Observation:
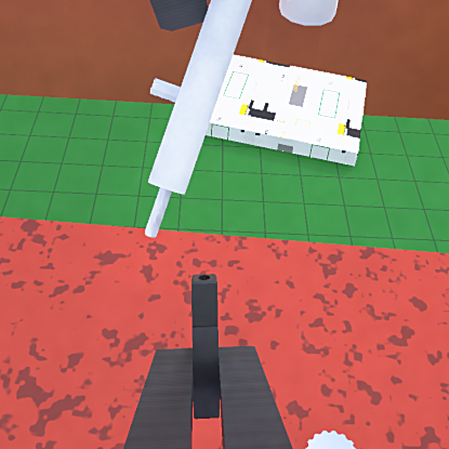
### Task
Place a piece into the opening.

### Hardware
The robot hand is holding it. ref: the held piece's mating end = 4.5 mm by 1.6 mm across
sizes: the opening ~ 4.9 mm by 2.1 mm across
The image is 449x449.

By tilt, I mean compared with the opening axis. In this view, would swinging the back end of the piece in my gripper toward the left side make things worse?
No
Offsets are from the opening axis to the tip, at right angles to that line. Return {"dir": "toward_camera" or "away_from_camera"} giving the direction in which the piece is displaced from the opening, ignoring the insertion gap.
{"dir": "toward_camera"}
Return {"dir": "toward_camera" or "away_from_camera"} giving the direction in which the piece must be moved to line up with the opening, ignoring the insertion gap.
{"dir": "away_from_camera"}
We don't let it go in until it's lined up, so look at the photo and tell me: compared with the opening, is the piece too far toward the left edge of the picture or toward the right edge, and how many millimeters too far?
Toward the left edge, 8.0 mm
